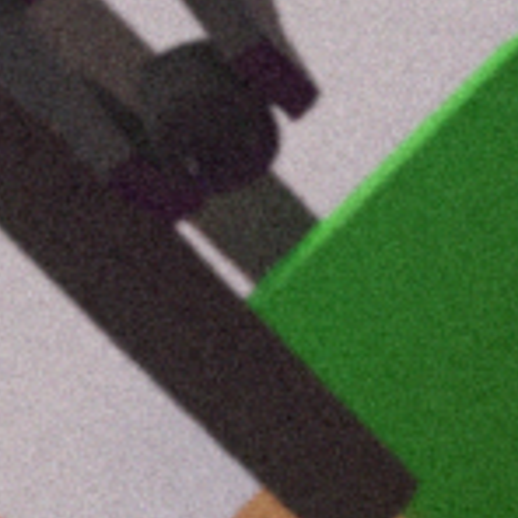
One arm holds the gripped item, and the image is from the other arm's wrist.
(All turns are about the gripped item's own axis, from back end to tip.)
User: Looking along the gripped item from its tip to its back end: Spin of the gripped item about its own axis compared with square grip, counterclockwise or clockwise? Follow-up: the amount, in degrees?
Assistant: clockwise, 19 degrees
